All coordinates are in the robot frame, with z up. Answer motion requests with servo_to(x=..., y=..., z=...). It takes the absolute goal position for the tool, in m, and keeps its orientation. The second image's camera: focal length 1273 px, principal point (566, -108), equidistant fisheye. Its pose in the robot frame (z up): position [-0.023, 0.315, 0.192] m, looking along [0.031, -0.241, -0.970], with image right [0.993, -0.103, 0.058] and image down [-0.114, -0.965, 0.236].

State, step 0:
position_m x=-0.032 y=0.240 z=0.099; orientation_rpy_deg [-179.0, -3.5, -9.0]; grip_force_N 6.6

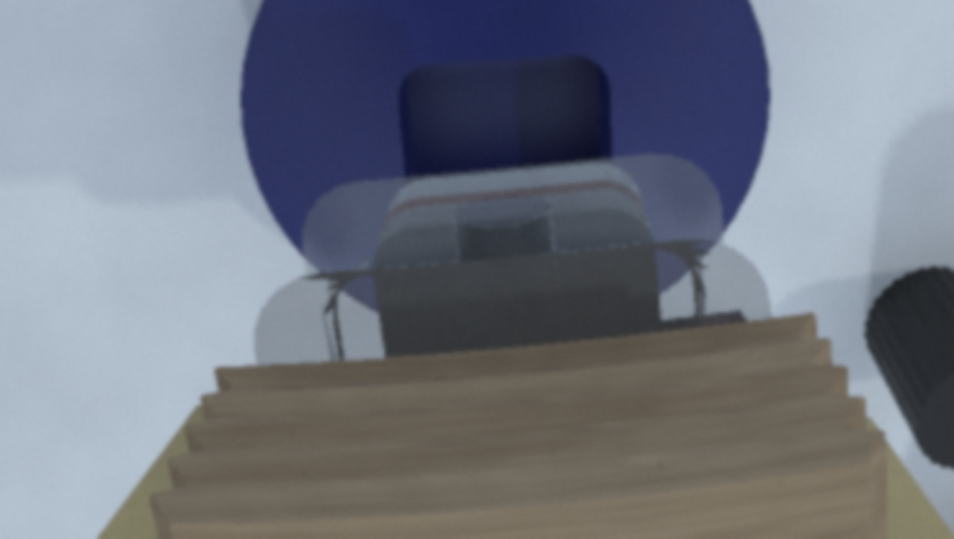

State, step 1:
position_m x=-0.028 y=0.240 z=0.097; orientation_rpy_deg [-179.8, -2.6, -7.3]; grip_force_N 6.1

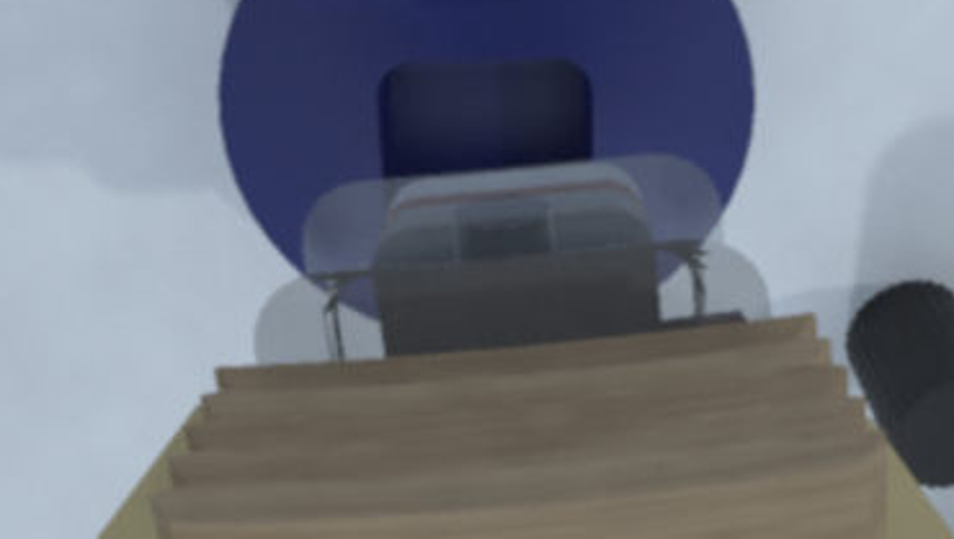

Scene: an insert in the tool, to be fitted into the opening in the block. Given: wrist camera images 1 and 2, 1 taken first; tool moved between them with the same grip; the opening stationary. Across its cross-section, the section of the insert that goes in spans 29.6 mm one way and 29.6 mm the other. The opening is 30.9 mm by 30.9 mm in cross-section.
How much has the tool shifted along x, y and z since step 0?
x=0.004 y=0.000 z=-0.002
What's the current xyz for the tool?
x=-0.028 y=0.240 z=0.097
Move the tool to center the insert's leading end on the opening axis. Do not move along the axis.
servo_to(x=-0.032, y=0.241, z=0.097)
